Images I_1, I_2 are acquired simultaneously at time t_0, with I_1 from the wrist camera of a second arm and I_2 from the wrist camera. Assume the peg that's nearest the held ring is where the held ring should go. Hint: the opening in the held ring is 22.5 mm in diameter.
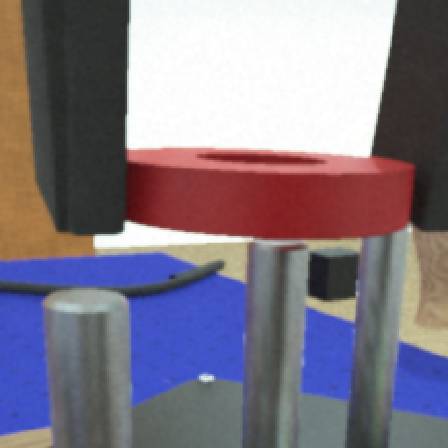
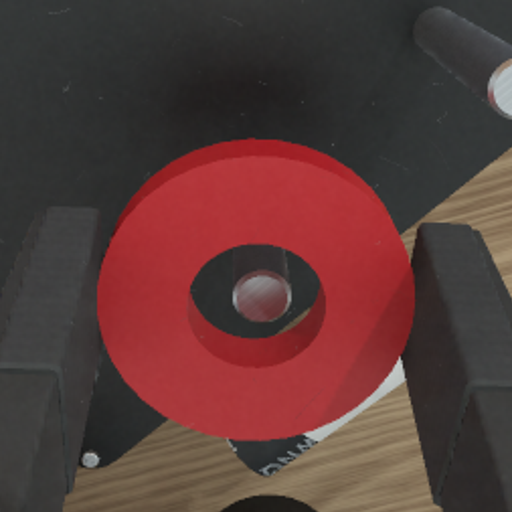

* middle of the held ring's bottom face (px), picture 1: (259, 216)
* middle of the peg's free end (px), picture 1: (278, 241)
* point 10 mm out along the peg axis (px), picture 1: (281, 178)
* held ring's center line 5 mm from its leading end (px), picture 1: (260, 185)
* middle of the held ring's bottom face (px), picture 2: (254, 281)
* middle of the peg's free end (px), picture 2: (262, 299)
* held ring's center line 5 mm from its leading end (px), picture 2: (255, 294)
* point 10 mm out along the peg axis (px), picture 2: (264, 327)
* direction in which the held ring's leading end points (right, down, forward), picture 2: [-0.02, -0.33, 0.95]
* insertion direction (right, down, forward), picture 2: [-0.02, -0.33, 0.95]
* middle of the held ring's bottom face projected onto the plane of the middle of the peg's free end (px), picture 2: (254, 272)
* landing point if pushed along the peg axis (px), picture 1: (259, 236)

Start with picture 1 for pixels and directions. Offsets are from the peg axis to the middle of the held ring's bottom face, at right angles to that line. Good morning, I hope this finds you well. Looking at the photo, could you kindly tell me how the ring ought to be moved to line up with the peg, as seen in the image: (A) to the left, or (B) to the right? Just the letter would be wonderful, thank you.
B

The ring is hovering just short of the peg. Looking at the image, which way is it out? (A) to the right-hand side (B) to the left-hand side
B

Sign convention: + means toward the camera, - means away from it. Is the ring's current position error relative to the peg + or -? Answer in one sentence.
The error is -.

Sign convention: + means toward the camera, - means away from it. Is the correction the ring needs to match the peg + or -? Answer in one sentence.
The correction is +.

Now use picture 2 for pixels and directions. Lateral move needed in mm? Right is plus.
1.1 mm

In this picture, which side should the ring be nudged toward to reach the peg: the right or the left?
It should be nudged toward the right.
